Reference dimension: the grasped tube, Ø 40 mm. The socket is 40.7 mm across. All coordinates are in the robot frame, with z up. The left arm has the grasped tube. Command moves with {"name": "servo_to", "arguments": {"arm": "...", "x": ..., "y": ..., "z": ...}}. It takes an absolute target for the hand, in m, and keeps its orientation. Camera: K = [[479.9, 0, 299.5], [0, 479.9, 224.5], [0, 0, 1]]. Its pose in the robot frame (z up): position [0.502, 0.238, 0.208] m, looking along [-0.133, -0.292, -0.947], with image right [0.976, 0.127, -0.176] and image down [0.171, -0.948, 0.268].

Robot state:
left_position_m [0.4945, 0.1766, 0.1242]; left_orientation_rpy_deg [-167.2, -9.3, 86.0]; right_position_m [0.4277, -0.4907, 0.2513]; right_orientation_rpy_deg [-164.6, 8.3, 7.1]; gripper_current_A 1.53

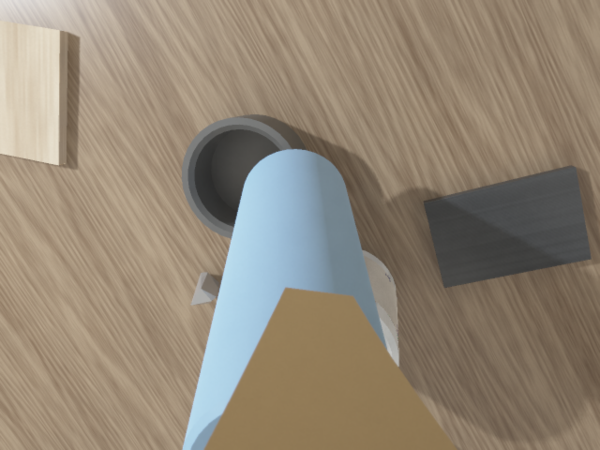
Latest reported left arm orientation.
[-167.2, -9.3, 86.0]
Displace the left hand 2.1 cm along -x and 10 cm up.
{"name": "servo_to", "arguments": {"arm": "left", "x": 0.4735, "y": 0.1766, "z": 0.2242}}
